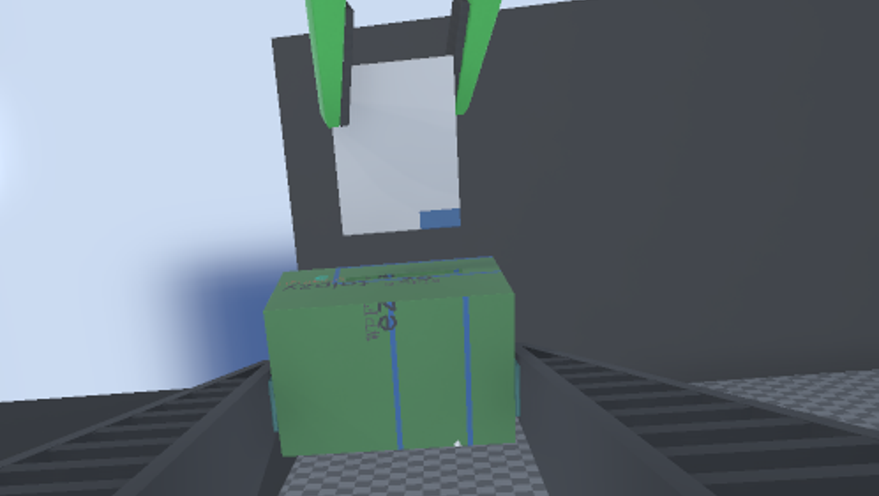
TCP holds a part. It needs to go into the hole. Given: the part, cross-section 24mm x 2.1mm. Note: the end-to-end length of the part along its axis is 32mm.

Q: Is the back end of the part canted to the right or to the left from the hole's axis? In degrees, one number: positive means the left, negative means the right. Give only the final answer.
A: +1
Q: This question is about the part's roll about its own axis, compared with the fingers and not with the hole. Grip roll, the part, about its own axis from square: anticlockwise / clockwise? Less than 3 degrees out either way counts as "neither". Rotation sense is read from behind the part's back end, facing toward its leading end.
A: clockwise
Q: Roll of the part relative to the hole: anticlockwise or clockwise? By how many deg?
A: clockwise, 2 degrees
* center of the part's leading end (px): [401, 230]
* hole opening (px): [404, 275]
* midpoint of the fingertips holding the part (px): [394, 117]
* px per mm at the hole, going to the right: 4.8
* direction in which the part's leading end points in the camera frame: [0.09, 0.92, 0.39]
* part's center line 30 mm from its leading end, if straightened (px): [391, 73]
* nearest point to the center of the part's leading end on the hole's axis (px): [401, 230]
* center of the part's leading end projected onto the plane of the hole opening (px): [404, 274]
